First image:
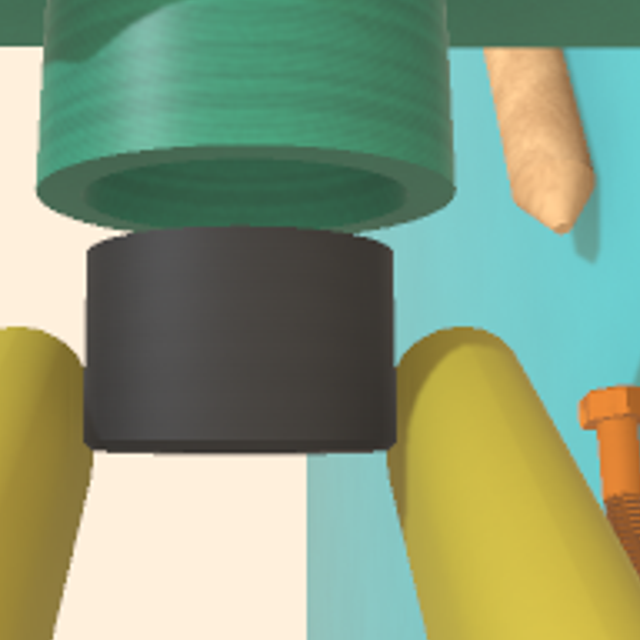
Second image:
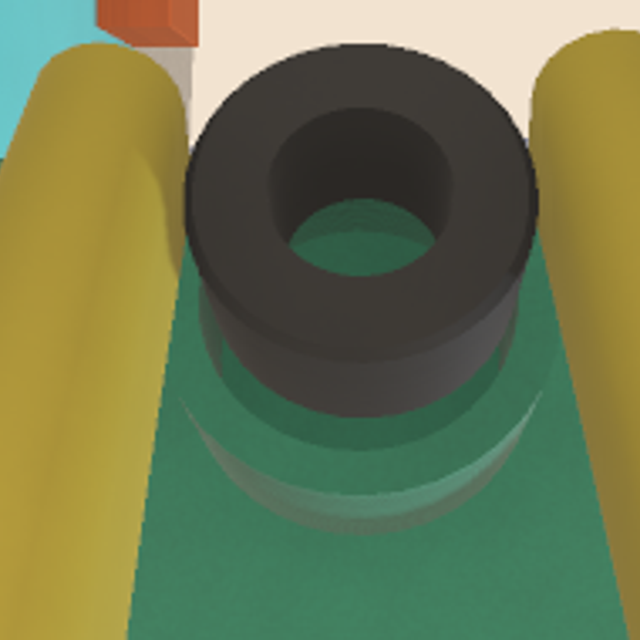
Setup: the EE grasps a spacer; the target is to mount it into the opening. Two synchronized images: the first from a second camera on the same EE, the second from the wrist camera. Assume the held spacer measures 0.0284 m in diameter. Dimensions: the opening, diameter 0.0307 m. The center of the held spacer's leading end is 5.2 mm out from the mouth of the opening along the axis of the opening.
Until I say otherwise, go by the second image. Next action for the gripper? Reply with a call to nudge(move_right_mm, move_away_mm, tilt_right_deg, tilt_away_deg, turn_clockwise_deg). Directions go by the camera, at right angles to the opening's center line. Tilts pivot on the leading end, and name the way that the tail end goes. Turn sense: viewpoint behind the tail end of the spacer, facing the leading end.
nudge(-0.5, -0.8, 0, 0, 0)
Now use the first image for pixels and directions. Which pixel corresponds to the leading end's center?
(239, 256)
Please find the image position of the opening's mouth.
(245, 200)
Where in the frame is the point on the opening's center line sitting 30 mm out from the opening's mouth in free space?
(245, 524)
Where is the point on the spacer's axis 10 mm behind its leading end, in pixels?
(239, 363)
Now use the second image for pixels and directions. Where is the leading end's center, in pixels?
(362, 271)
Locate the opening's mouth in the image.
(358, 297)
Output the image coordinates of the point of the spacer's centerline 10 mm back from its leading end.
(361, 229)
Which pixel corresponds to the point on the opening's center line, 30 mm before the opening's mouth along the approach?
(353, 161)
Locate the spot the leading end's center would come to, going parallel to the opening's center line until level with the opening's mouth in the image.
(363, 289)
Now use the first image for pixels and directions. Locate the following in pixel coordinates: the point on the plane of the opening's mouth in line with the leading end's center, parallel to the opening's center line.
(240, 202)
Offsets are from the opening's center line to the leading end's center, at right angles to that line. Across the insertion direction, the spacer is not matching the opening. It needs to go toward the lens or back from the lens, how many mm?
Toward the lens, 1 mm.
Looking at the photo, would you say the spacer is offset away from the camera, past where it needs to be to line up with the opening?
Yes
